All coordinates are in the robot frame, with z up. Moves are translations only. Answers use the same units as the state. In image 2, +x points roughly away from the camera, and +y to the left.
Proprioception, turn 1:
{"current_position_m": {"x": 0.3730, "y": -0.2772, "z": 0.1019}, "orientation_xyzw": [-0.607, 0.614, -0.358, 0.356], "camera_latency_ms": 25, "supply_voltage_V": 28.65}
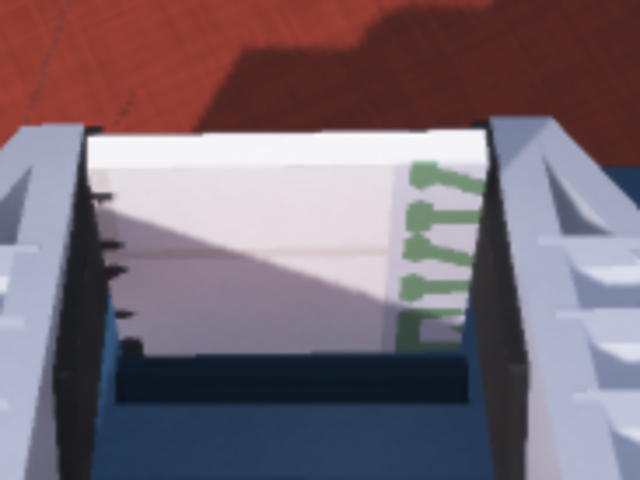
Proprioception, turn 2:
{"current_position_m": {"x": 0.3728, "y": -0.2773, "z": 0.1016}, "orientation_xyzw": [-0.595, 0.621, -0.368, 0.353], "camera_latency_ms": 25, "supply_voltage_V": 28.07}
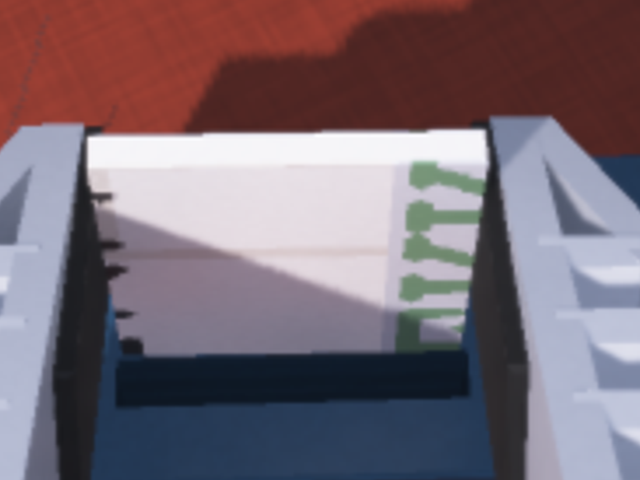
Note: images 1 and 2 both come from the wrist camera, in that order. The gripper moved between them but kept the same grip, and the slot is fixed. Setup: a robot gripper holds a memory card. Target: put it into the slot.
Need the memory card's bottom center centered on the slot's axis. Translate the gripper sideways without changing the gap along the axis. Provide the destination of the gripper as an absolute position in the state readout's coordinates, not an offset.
{"x": 0.3710, "y": -0.2773, "z": 0.1016}
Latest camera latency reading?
25 ms
